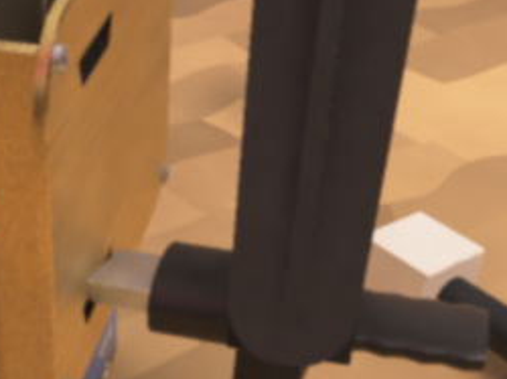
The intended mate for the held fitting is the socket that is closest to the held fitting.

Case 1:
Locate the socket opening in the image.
(98, 287)
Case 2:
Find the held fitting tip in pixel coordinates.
(102, 275)
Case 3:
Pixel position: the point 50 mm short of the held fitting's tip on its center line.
(376, 321)
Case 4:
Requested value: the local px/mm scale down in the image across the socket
5.4
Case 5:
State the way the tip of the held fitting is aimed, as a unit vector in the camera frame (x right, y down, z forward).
[-0.96, -0.18, 0.22]
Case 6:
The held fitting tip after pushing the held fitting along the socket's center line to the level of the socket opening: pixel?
(99, 275)
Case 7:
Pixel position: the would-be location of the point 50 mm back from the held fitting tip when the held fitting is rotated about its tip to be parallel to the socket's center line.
(378, 314)
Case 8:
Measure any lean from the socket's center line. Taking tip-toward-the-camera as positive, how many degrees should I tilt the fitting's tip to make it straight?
2.7 degrees
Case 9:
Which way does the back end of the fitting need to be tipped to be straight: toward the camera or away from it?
The back end needs to be tipped away from the camera.
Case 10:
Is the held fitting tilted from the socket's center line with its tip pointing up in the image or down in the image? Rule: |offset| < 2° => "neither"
neither
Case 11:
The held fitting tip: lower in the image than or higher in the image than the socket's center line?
Higher
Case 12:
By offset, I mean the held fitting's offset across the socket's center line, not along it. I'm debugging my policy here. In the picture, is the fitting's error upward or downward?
Upward
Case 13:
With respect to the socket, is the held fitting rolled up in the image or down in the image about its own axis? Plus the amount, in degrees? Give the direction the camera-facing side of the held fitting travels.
Up, 15.5°
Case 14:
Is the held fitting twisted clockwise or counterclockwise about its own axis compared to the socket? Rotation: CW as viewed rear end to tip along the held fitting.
Clockwise
